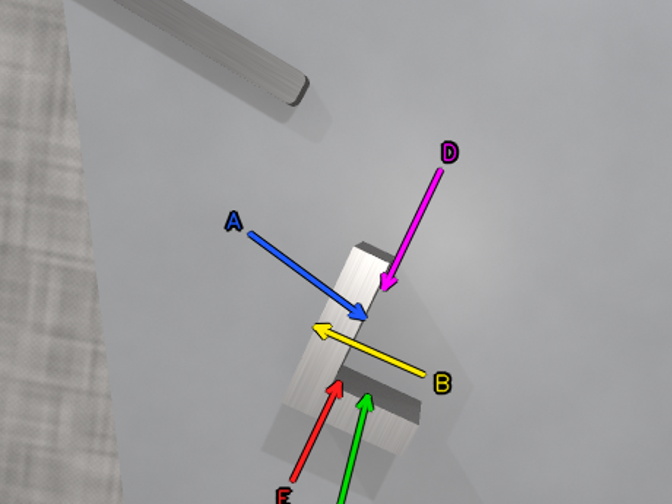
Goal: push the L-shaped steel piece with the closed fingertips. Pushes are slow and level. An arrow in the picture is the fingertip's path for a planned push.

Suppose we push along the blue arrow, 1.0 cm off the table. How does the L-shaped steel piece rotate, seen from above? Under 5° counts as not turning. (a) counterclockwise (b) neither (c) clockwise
c
